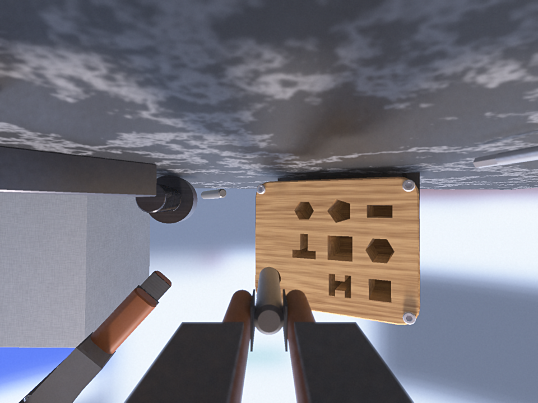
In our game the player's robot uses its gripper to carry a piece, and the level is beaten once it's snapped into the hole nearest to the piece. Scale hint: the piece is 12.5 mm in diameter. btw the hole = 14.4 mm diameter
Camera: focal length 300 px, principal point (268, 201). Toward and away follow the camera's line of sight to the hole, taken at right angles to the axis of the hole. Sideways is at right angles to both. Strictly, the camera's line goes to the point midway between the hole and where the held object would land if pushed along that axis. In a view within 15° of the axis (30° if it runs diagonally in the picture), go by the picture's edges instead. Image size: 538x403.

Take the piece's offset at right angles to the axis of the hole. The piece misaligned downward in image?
No
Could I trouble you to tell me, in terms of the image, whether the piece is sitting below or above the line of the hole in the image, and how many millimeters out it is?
Above, 2 mm
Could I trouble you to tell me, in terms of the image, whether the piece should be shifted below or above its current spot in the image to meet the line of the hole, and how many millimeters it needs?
Below, 2 mm
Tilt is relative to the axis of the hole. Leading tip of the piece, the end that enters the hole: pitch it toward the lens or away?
Toward the lens
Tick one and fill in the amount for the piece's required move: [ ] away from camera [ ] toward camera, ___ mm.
Away from camera, 7 mm
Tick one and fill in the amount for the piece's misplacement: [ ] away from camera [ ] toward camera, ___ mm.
Toward camera, 7 mm
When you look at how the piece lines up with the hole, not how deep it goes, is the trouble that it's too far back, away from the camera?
No
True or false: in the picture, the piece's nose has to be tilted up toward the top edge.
False
